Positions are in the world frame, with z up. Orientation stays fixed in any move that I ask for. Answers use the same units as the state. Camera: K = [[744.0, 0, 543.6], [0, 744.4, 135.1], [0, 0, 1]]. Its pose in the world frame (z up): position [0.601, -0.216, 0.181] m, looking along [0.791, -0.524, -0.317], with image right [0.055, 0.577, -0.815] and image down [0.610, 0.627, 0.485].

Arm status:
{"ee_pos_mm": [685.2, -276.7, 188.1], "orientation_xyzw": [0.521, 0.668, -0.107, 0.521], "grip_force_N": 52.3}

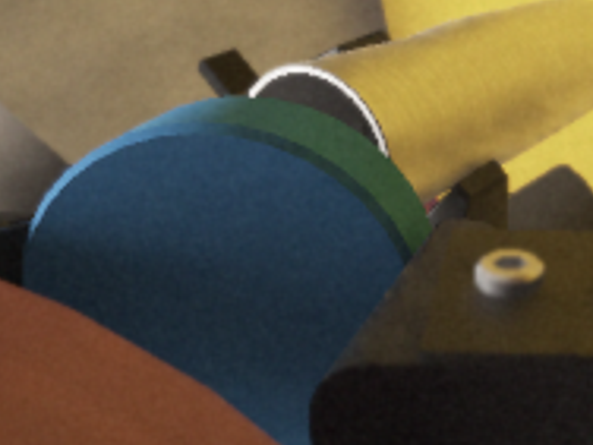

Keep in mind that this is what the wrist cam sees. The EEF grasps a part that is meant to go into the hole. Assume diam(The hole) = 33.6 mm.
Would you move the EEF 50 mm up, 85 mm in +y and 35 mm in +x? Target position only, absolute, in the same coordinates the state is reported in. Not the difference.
[720.2, -191.7, 238.1]
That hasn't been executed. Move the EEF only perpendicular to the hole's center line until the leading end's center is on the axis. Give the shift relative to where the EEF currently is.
[2.9, -12.0, 8.5]
